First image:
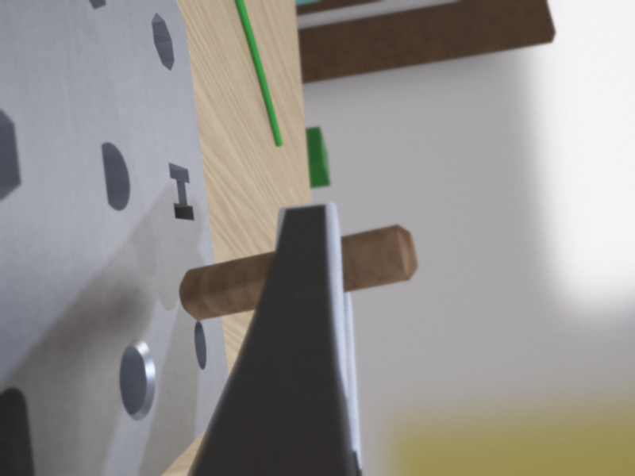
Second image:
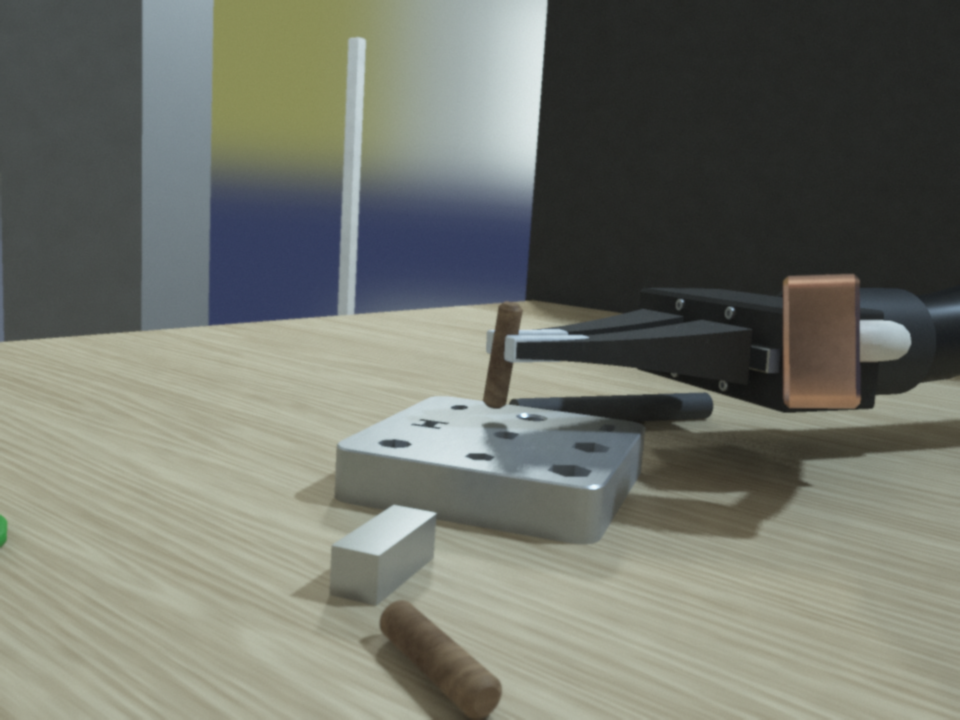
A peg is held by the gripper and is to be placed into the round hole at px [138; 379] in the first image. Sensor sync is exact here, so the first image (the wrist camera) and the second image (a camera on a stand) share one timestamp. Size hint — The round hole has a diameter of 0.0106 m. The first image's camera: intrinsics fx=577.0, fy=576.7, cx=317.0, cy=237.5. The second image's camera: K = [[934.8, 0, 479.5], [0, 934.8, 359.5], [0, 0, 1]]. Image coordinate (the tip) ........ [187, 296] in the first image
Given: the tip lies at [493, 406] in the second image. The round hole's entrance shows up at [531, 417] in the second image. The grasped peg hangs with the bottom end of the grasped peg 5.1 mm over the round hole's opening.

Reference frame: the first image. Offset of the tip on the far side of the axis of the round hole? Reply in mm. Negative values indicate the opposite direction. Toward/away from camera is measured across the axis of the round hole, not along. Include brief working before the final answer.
The first image: tip at [187, 296], round hole at [138, 379]
The second image: tip at [493, 406], round hole at [531, 417]
Let g be the gap along the axis, d the offset away from the first image's camera, and s the offset downward in the first image
s ≈ -12.8 mm
In the first image it looks 8.9 mm out along the axis: 0.9 g + 0.42 d + 0.03 s = 8.9
In the second image it looks -15.0 mm across the axis (right is positive): -0.93 d + 0.36 s = -15.0
Solving: g = 5.1 mm, d = 11.2 mm
Final answer: 11.2
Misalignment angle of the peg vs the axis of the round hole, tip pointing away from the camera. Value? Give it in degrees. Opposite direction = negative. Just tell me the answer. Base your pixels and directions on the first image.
8
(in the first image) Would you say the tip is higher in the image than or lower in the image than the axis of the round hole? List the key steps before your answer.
Tip at [187, 296], round hole at [138, 379]
Gap along the axis ≈ 5.1 mm
Pushed straight in, it lands at [160, 299]
Its miss has a component of 76.3 px up in the image
Scale that way ≈ 5.96 px/mm
Offset = 76.3 / 5.96 = 12.8 mm
Final answer: Higher
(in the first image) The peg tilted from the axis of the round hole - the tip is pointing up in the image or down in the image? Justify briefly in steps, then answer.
Tip at [187, 296]
30 mm back along its center line: [348, 263]
If it were straight, that would be at [353, 276]
The difference has a component of 11.5 px up in the image
At about 5.87 px/mm, that's 11.5 / 5.87 = 2.0 mm
Its tail end leans asin(2.0 / 30) = 4° that way, so its tip points down in the image
Final answer: Down
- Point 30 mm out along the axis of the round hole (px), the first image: [325, 359]
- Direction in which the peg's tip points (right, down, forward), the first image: [-0.95, 0.21, 0.24]
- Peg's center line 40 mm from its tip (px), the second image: [511, 306]
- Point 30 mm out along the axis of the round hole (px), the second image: [537, 342]
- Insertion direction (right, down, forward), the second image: [-0.07, 0.98, 0.17]
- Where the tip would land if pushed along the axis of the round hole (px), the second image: [492, 419]
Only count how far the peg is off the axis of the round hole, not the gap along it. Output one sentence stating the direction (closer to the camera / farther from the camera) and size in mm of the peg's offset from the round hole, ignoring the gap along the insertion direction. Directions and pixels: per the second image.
The peg is 7.7 mm closer to the camera.
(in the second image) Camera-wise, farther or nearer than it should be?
Nearer
